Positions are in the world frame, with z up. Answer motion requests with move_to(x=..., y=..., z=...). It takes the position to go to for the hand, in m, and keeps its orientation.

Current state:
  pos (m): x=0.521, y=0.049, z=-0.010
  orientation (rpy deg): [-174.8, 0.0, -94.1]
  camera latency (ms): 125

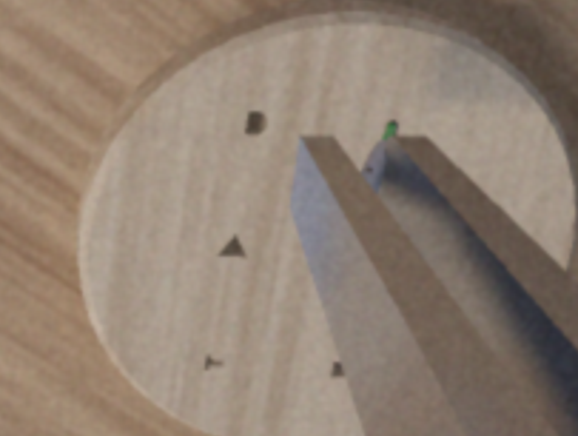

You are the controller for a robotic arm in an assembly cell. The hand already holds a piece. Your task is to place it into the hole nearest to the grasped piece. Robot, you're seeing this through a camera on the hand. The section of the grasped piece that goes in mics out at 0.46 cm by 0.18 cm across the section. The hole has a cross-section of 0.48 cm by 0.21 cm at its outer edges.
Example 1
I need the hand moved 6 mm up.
move_to(x=0.521, y=0.049, z=-0.004)

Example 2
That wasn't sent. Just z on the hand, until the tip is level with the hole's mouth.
move_to(x=0.521, y=0.049, z=-0.022)

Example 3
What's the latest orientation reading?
[-174.8, 0.0, -94.1]
